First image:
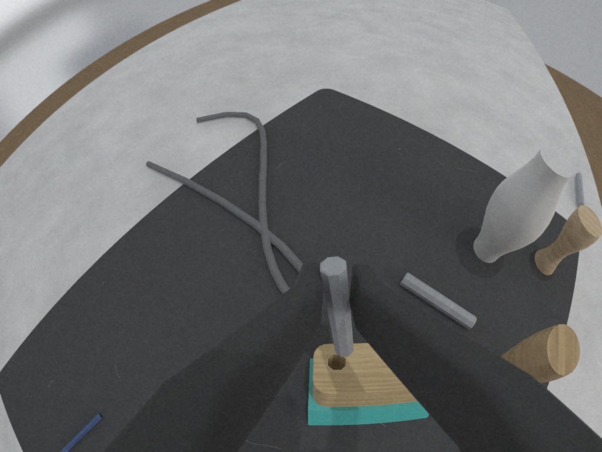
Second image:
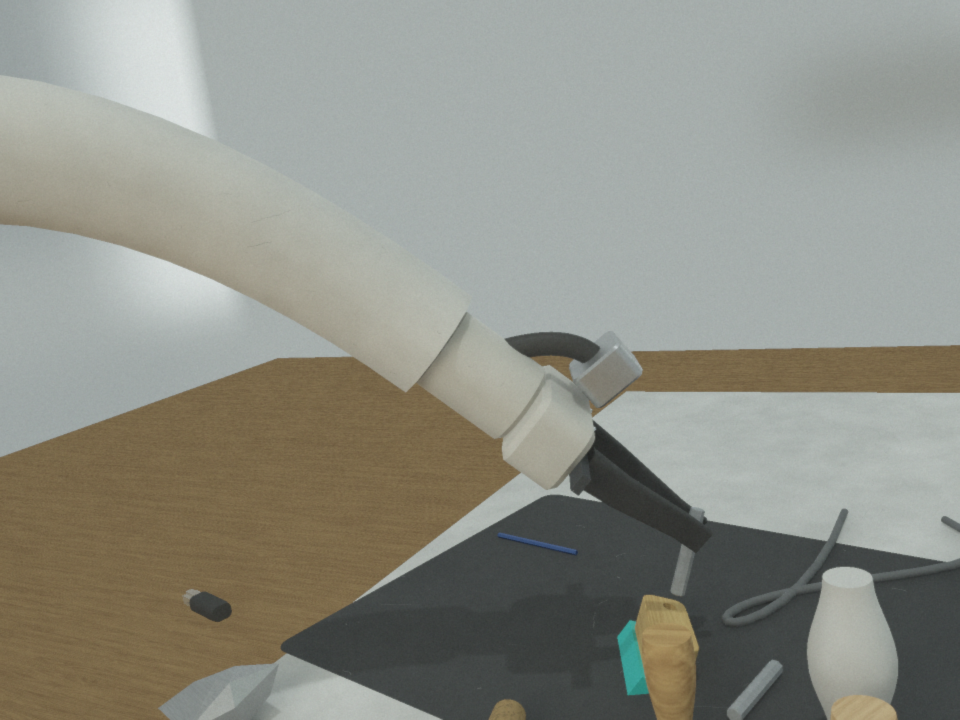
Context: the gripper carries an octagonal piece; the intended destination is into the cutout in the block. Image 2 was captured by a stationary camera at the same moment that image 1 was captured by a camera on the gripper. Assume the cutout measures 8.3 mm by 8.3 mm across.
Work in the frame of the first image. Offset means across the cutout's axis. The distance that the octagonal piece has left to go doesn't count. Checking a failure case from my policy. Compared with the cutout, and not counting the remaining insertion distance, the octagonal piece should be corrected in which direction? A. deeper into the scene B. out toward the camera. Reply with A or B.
B
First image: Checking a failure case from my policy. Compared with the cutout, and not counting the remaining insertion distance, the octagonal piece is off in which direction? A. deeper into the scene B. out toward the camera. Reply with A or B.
A
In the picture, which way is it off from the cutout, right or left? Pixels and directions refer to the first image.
right
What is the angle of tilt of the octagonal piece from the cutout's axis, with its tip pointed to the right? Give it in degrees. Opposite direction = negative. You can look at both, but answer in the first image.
8
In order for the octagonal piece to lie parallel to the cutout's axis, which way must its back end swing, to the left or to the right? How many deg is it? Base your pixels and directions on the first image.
8° right
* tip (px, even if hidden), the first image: (344, 349)
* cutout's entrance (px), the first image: (336, 362)
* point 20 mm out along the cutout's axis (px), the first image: (340, 341)
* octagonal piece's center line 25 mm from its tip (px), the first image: (340, 317)
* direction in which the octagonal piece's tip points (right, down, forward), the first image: [0.17, 0.80, 0.58]
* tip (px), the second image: (677, 594)
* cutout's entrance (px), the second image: (669, 606)
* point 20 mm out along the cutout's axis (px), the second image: (678, 576)
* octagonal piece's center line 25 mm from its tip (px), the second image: (686, 554)
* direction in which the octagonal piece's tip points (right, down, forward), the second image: [-0.22, 0.97, 0.07]
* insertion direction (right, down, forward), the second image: [-0.21, 0.95, 0.22]
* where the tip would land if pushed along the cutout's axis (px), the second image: (672, 609)
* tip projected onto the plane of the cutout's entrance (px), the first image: (342, 359)
